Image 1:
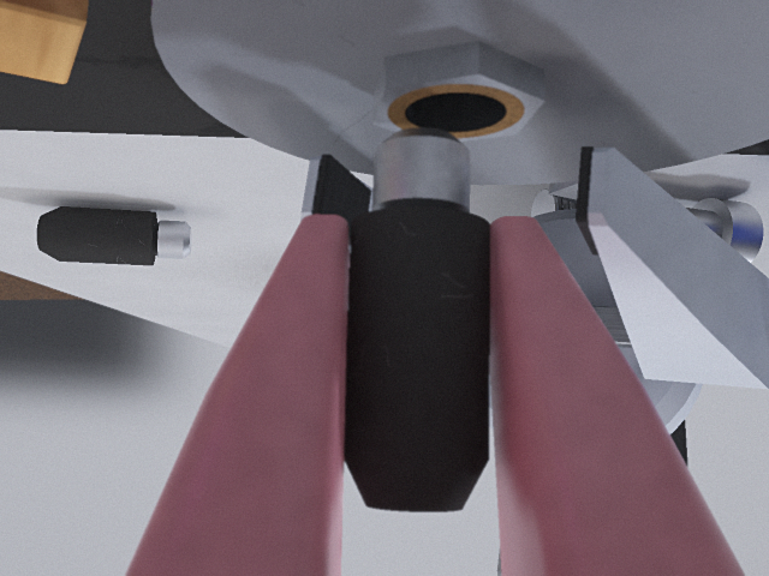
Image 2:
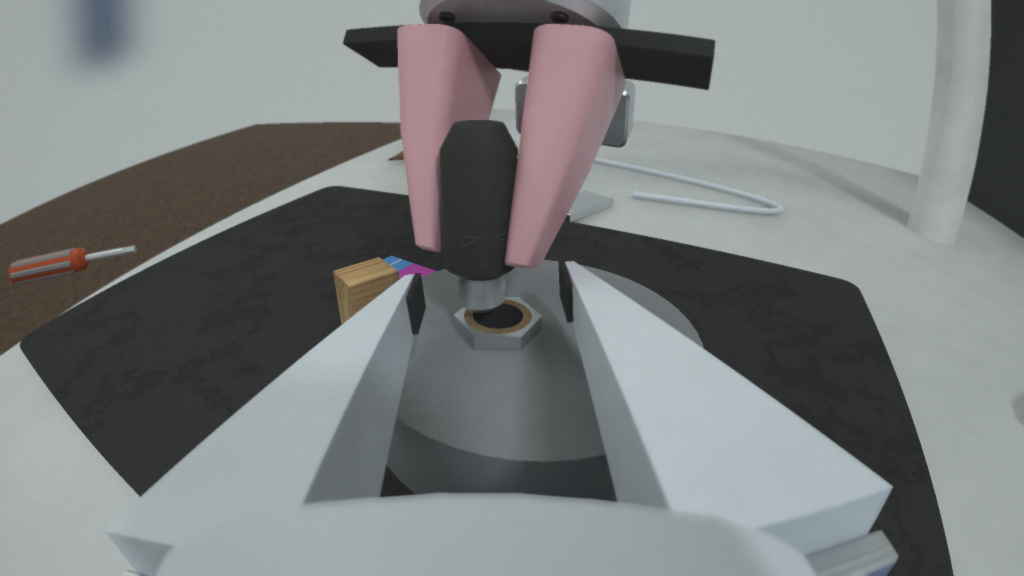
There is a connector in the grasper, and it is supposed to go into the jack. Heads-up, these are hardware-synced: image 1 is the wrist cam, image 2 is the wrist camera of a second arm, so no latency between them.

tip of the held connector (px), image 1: (422, 140)
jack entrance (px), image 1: (455, 113)
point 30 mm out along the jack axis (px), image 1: (456, 303)
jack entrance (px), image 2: (497, 315)
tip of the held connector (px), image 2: (480, 304)
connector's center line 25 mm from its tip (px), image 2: (479, 228)
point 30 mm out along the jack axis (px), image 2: (499, 225)
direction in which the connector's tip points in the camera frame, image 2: [-0.01, 0.89, 0.46]
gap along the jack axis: 3.8 mm
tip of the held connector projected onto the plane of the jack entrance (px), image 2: (480, 314)
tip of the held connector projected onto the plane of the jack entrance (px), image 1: (422, 117)
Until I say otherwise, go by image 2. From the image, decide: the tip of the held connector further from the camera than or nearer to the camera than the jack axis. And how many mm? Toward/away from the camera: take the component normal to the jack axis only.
0.3 mm further
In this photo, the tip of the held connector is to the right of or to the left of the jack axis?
left
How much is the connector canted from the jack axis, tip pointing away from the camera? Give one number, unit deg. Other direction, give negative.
-1
